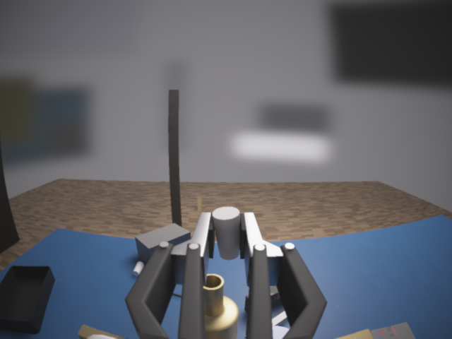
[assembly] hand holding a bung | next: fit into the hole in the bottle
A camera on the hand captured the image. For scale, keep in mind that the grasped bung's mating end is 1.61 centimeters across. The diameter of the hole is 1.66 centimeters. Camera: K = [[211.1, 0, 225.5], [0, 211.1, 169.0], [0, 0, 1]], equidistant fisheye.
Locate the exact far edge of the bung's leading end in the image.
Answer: [229, 248]
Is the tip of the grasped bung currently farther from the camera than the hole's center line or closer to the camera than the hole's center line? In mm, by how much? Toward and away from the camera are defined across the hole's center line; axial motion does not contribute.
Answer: 7 mm closer
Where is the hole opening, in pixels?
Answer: [211, 281]
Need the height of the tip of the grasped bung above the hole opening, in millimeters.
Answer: 33
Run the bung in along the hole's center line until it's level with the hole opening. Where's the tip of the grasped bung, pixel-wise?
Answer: [228, 287]
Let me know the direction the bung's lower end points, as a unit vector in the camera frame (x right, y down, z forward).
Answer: [0.08, 0.96, 0.28]
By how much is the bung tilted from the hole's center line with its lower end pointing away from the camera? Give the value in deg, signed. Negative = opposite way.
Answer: +4.9
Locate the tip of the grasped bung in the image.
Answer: [229, 253]
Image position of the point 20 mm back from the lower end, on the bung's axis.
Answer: [227, 230]
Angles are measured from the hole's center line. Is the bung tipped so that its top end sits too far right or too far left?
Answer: left
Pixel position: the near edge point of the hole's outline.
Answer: [210, 288]
